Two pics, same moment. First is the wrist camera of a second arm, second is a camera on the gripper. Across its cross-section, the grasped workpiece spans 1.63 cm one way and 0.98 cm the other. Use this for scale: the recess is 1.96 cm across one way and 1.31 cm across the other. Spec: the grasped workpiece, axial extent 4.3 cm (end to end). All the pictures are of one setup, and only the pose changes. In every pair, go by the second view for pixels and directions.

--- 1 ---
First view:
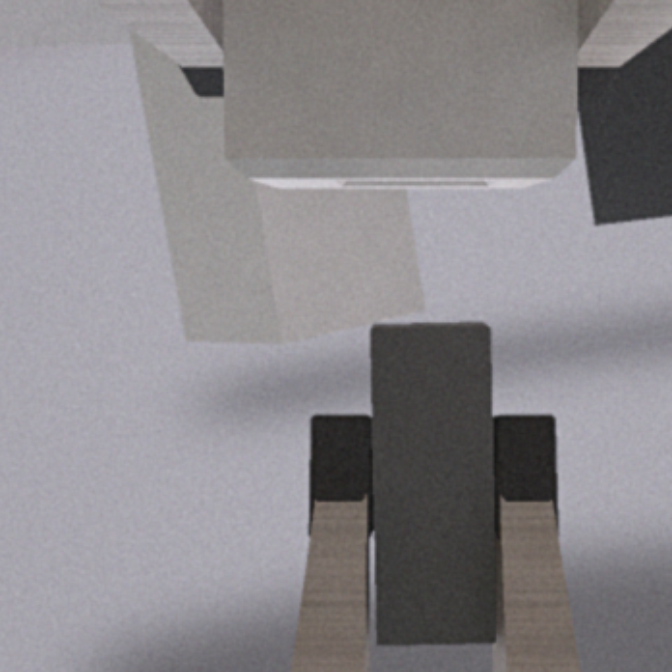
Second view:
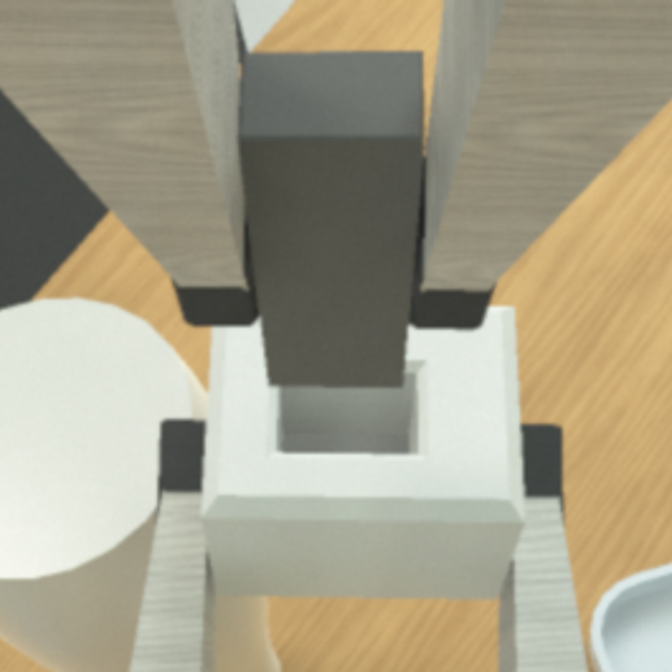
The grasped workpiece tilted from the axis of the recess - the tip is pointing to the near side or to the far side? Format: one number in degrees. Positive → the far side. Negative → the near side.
+3
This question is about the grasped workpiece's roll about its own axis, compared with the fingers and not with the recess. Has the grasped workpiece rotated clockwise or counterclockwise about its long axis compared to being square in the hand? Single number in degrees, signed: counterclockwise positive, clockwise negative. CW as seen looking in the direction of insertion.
0
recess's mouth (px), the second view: (347, 407)
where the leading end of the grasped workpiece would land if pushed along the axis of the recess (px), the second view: (334, 434)

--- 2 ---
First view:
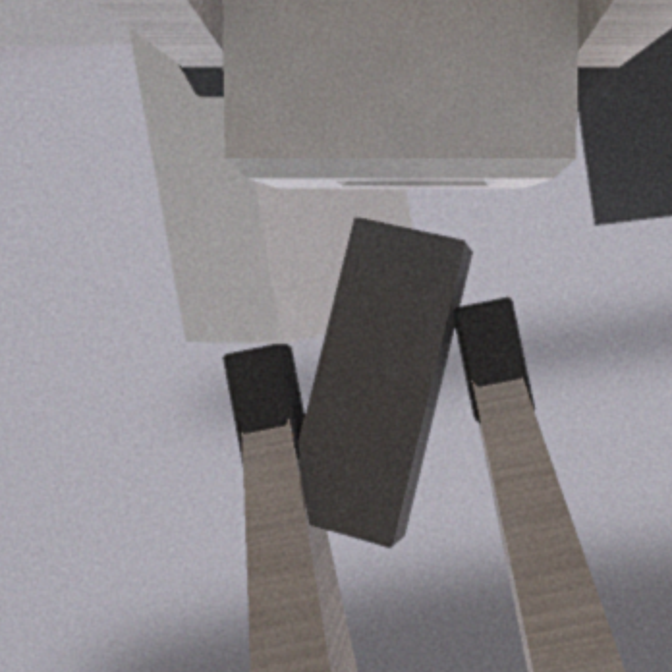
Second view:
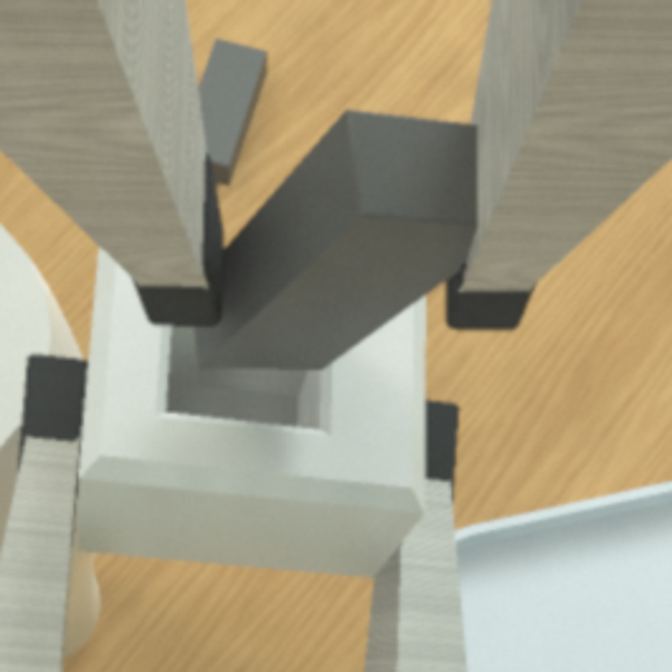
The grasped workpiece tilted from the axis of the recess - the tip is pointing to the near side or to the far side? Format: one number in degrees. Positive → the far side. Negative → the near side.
+4
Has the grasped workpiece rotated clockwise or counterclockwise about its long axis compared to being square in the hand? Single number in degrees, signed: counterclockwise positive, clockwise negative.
+9
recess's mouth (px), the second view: (246, 369)
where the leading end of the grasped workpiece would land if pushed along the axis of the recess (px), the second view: (248, 358)

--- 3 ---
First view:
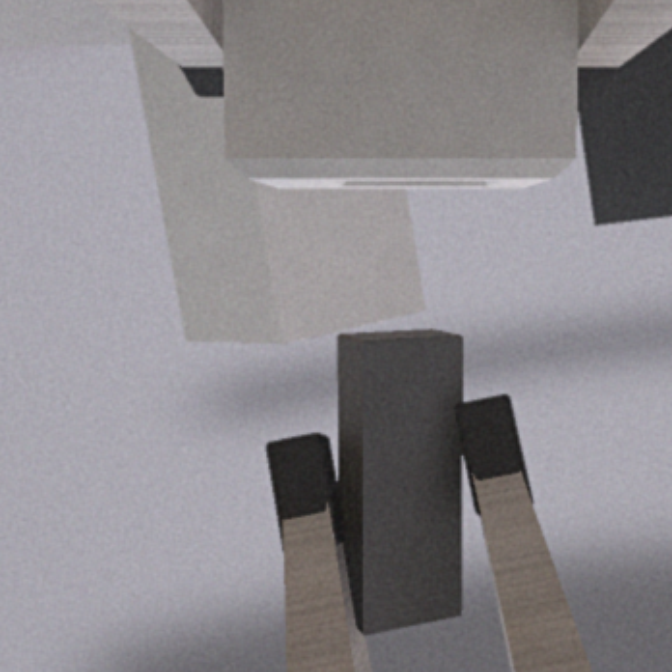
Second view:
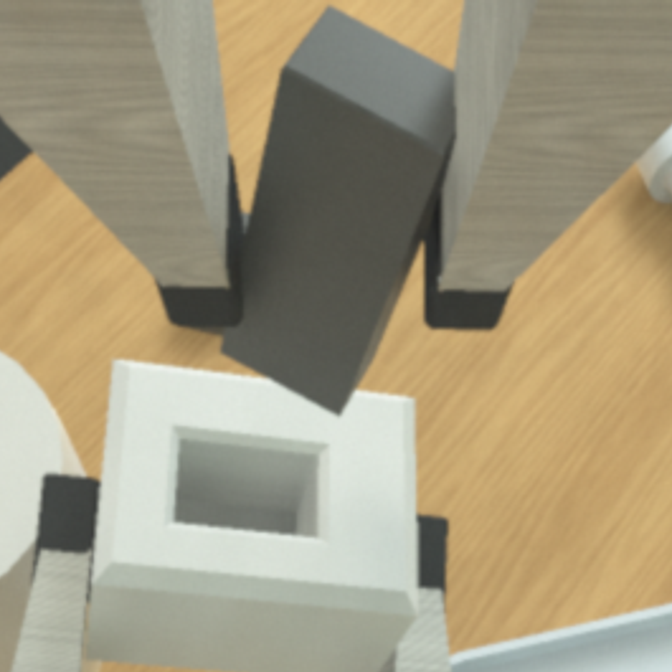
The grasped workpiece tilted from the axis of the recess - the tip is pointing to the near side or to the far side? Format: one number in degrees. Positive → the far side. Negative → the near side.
0
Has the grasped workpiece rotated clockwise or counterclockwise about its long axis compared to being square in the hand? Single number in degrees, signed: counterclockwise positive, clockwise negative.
-25
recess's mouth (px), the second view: (249, 483)
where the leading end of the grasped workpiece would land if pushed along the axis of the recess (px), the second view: (267, 451)

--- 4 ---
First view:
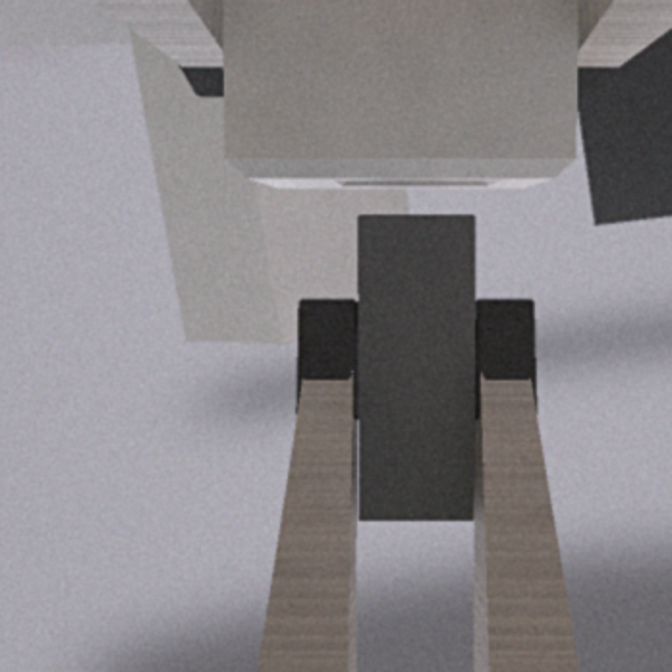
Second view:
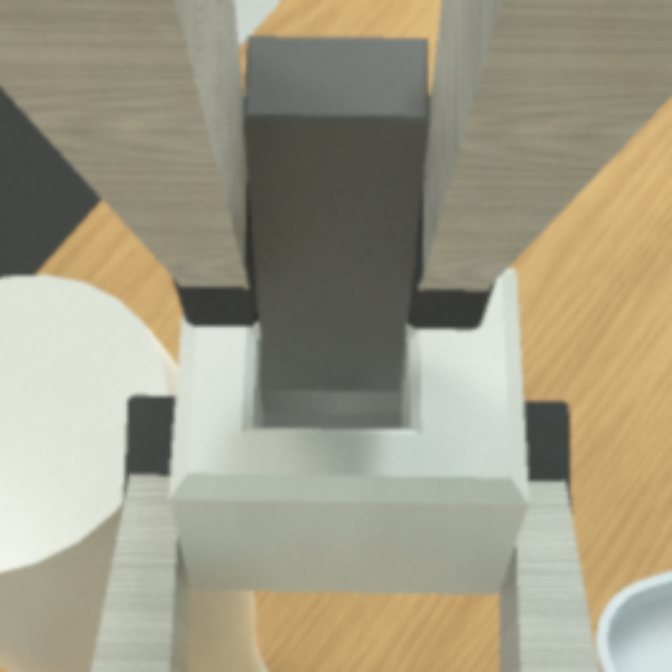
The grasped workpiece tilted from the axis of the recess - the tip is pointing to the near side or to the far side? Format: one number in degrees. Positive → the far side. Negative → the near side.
0
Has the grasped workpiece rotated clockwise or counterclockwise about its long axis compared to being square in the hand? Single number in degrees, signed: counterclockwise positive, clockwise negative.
0
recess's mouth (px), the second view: (332, 378)
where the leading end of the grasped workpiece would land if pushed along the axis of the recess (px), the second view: (332, 378)

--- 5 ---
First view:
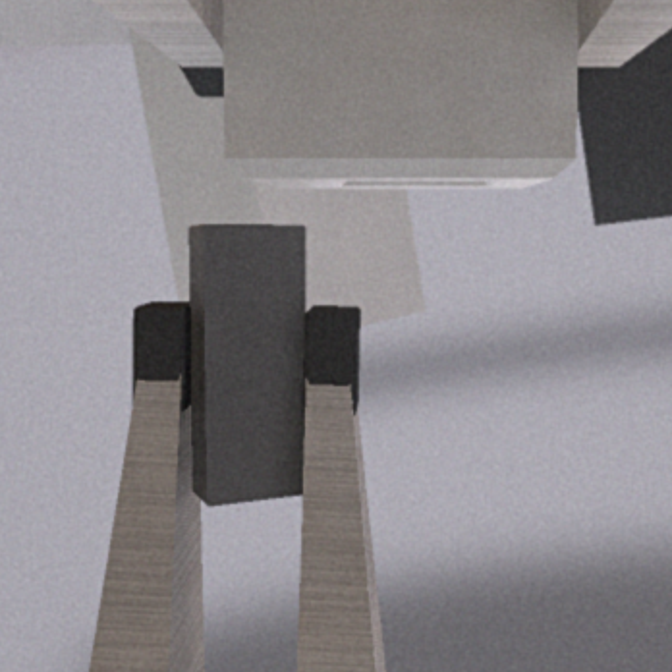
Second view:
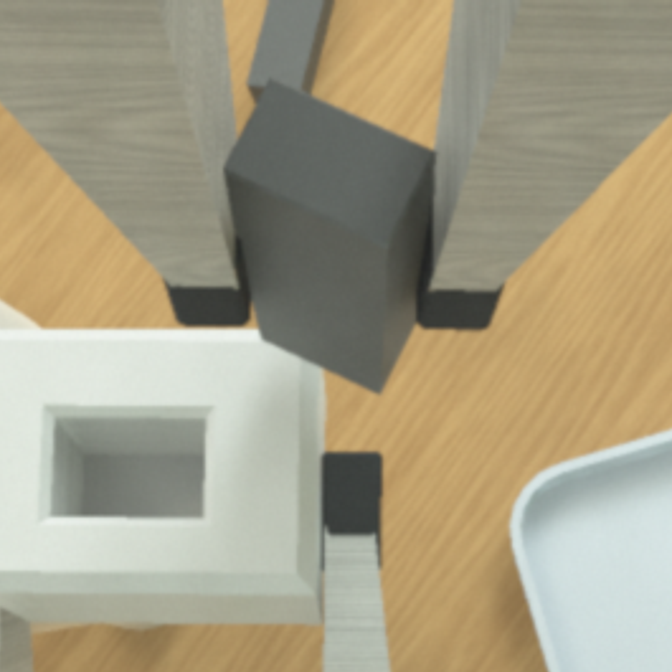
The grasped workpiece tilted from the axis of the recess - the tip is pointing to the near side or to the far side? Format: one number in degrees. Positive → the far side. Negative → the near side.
+1
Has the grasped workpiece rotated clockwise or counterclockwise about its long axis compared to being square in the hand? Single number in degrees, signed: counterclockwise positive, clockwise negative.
-25
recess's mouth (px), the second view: (126, 464)
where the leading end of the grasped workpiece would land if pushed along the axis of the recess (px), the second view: (338, 350)

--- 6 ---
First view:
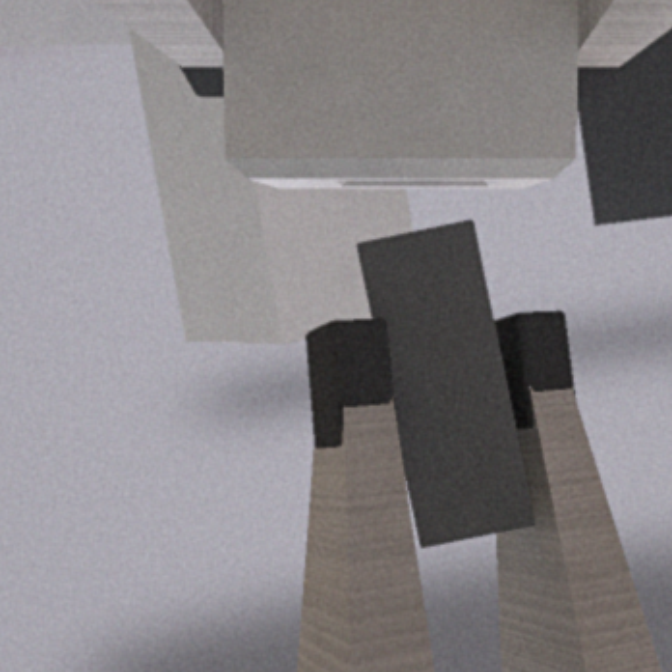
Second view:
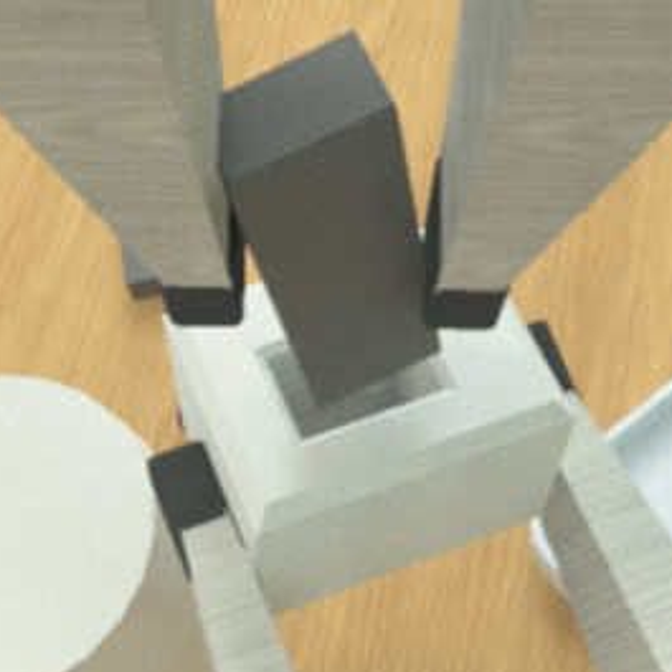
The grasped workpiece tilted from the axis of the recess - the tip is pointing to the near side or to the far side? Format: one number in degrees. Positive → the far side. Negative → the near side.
+6
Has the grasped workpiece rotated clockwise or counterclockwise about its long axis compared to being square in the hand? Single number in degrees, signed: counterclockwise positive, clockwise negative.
+24
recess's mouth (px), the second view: (354, 369)
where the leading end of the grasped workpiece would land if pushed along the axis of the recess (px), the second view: (362, 380)
